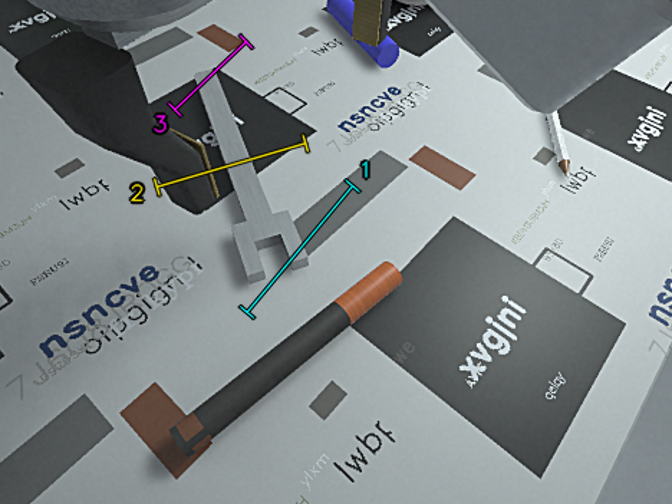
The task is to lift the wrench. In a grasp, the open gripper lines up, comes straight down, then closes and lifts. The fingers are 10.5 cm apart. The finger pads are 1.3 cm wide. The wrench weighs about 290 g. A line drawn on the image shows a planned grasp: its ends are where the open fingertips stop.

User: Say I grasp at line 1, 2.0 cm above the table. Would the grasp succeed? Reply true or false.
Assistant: false
